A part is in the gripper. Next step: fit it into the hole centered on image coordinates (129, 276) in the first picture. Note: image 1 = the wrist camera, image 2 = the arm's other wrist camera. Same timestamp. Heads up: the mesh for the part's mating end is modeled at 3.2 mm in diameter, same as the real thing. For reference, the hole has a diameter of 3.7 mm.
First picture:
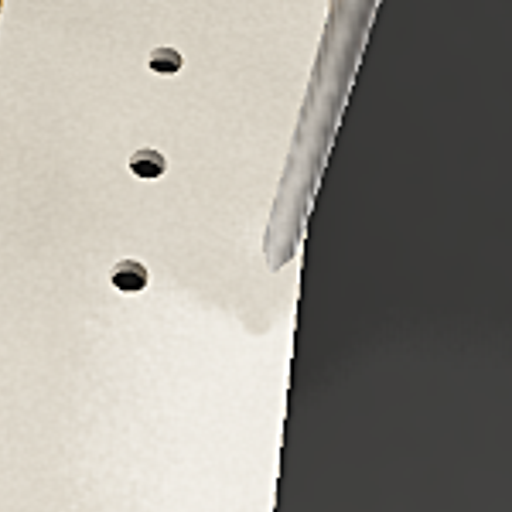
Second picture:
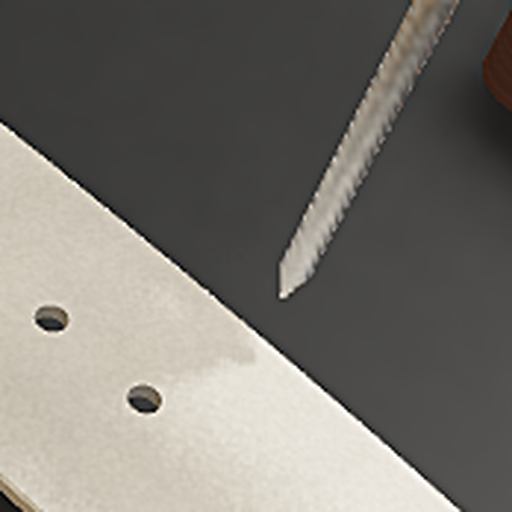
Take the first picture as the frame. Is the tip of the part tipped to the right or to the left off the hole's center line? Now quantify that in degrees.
Right, 1 degree

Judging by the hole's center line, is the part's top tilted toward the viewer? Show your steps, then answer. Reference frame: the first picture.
Tip at (272, 271)
30 mm back along its center line: (328, 87)
If it were straight, that would be at (340, 75)
The difference has a component of 14.2 px toward the viewer
At about 9.9 px/mm, that's 14.2 / 9.9 = 1.4 mm
Its top leans asin(1.4 / 30) = 3° that way, so its tip points away from the viewer
Answer: Yes

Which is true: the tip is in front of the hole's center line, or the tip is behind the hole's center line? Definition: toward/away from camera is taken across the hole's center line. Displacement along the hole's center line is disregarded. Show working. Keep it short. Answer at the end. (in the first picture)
The first picture: tip at (272, 271), hole at (129, 276)
The second picture: tip at (282, 296), hole at (144, 399)
Let g be the gap along the axis, d the offset away from the first picture's camera, and s the offset to the right in the first picture
s ≈ 12.8 mm
In the first picture it looks 3.0 mm out along the axis: 0.52 g + 0.85 d - 0.06 s = 3.0
In the second picture it looks 9.7 mm across the axis (right is positive): -0.83 d + 0.56 s = 9.7
Solving: g = 12.2 mm, d = -3.1 mm
Answer: In front

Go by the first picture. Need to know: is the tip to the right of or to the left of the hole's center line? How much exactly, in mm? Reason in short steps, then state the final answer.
Tip at (272, 271), hole at (129, 276)
Gap along the axis ≈ 12.3 mm
Pushed straight in, it lands at (250, 335)
Its miss has a component of 132.1 px to the right
Scale that way ≈ 10.36 px/mm
Offset = 132.1 / 10.36 = 12.8 mm
Answer: Right, 12.8 mm
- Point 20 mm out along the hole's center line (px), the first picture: (152, 161)
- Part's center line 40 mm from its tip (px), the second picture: (424, 22)
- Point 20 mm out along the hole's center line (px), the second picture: (186, 279)
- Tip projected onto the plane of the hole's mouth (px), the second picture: (251, 366)

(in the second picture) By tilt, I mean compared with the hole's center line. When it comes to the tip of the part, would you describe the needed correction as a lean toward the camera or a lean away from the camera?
Toward

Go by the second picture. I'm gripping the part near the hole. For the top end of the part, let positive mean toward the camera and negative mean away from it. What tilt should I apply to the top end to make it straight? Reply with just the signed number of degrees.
-2

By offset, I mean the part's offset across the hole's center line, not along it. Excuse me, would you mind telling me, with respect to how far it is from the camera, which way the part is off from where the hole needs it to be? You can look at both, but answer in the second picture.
Too far from the camera

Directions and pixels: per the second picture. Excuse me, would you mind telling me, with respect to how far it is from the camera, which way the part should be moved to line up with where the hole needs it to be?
Nearer the camera
